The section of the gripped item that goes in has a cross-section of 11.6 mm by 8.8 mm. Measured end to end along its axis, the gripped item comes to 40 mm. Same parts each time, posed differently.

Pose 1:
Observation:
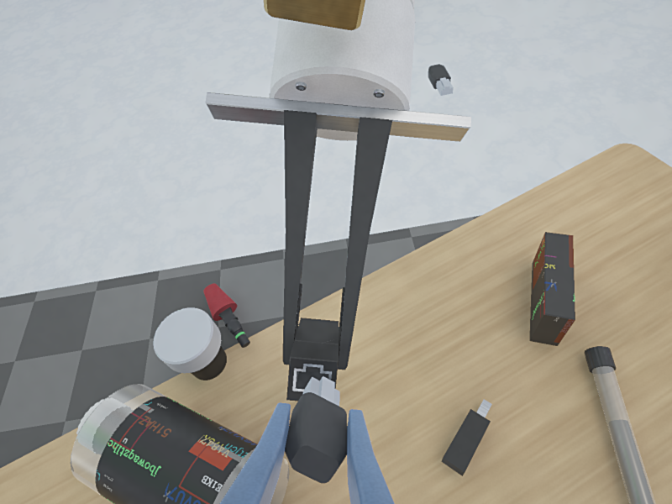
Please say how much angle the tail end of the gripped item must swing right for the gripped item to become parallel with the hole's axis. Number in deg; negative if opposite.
0
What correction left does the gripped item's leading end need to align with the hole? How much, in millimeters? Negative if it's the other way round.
4
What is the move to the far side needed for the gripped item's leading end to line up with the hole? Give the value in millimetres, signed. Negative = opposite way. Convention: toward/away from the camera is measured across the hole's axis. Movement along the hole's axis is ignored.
-2
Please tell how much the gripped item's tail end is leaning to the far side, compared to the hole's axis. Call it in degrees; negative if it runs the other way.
2

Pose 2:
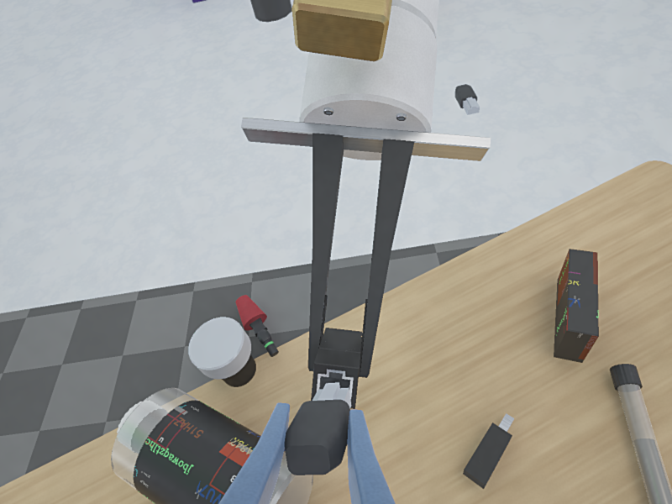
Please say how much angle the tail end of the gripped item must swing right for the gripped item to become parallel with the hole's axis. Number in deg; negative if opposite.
6
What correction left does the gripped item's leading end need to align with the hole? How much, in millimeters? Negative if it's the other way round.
1
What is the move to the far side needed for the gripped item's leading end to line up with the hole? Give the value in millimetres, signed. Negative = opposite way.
2

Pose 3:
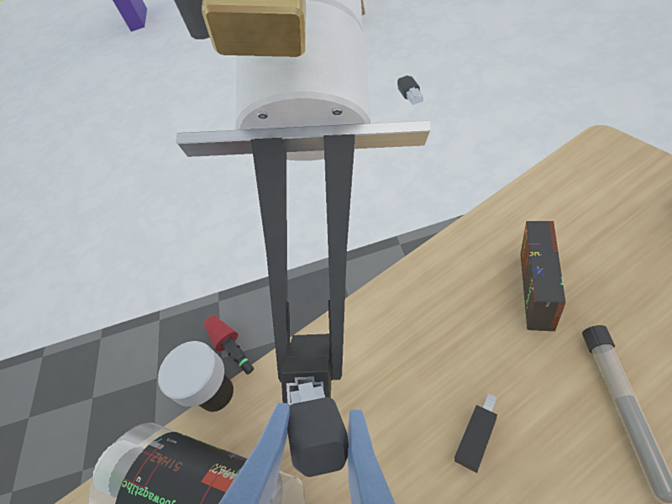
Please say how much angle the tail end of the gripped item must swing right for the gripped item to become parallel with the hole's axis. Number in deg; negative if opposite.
-10
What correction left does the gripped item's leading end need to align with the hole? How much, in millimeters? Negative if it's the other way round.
1
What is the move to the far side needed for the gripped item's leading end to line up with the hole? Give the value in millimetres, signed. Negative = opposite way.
2
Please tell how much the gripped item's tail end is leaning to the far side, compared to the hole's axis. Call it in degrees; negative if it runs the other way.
-3

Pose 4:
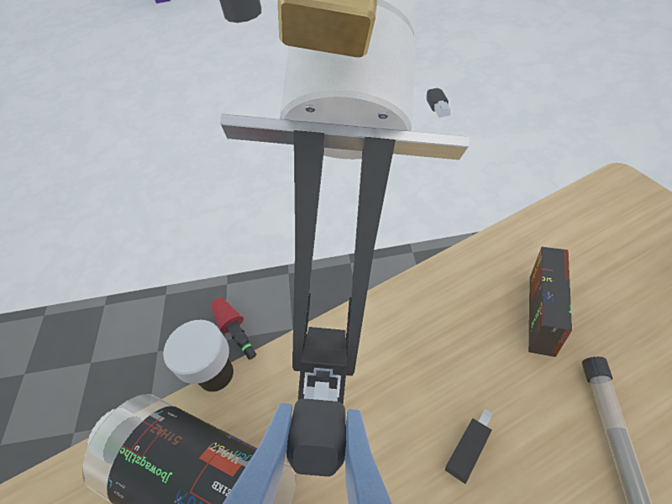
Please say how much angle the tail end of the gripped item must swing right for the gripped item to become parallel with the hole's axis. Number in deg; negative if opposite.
0
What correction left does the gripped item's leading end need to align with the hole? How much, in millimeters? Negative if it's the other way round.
0
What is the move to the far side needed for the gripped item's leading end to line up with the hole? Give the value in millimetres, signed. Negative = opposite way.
0
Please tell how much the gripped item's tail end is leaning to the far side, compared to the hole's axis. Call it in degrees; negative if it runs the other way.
0
